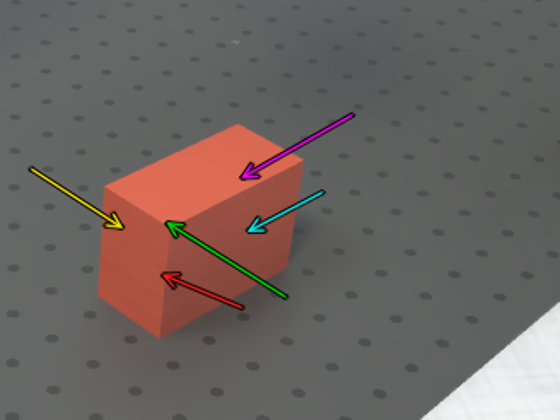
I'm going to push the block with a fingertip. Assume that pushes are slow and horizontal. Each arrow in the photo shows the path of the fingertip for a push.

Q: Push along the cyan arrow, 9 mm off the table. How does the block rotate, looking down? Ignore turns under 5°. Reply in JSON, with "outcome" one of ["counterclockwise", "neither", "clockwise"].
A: {"outcome": "neither"}
